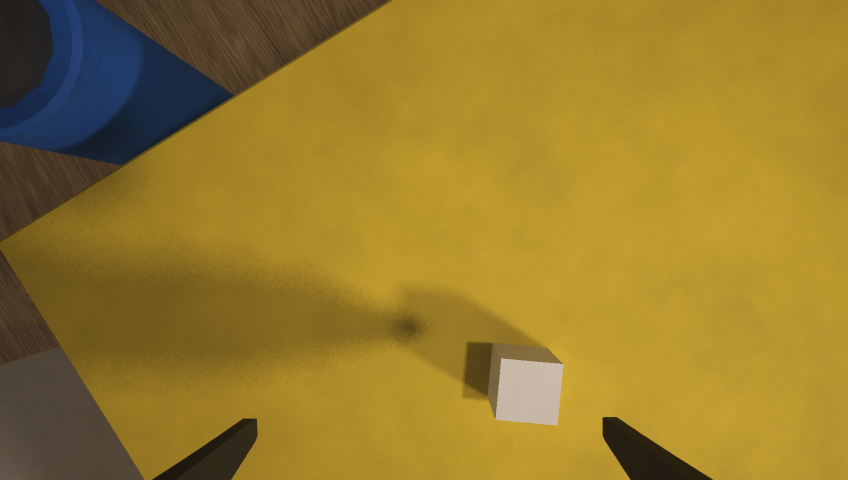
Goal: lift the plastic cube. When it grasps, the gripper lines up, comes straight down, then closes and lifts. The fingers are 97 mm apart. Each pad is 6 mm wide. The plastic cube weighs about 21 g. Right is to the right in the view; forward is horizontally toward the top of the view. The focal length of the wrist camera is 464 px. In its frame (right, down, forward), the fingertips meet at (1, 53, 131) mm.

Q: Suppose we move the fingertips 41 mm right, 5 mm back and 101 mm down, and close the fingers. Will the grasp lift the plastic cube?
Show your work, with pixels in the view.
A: Open fingertips: (414, 349) and (608, 348)
Their height above the table: 8 mm
Way in: clear.
The fingers overlap it by 20 mm from their tips.
Width at the pads: 27 mm
Once gripped, the pads press on it head-on.
Weight: about 21 g
Center of mass: (523, 381), 14 mm horizontally from the middle of where it's gripped
The pads can hold that.
Answer: Yes

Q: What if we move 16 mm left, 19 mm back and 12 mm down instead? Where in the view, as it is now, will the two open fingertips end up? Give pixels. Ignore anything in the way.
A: (220, 472) and (535, 471)

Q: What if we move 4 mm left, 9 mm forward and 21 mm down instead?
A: (266, 372) and (564, 370)
